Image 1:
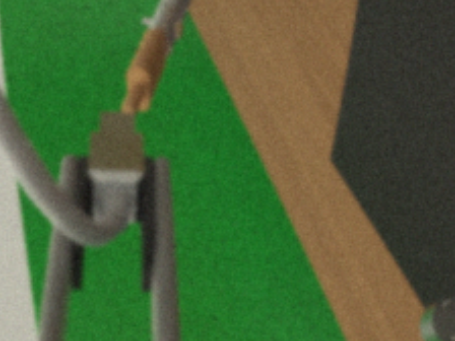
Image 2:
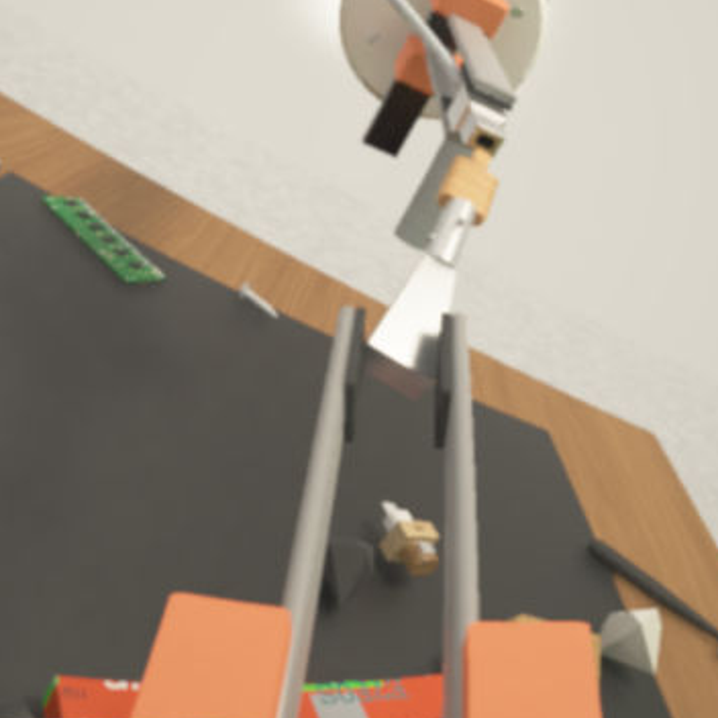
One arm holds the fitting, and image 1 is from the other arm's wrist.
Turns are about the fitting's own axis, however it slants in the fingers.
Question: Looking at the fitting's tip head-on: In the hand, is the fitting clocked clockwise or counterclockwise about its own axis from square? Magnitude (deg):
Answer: counterclockwise, 25°

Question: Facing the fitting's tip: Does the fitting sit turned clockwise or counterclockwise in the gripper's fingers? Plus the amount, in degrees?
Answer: counterclockwise, 25°

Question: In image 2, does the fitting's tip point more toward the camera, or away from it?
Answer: away

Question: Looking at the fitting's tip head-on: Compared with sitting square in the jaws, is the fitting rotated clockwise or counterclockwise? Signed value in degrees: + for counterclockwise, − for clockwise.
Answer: 25
